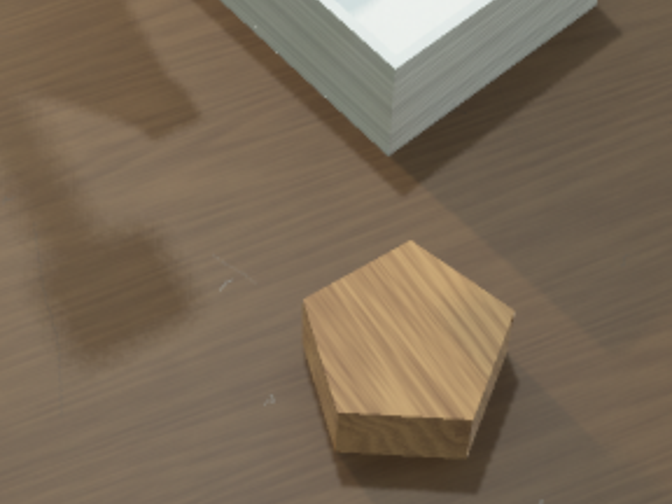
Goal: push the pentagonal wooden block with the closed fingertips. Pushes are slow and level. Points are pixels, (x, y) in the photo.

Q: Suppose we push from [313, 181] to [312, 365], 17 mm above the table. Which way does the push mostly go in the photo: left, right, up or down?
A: down

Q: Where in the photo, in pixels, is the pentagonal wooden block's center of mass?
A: [405, 356]

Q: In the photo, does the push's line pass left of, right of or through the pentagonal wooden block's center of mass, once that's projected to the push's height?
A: Left of it

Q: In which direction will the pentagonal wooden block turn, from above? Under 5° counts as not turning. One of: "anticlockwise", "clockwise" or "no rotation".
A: anticlockwise
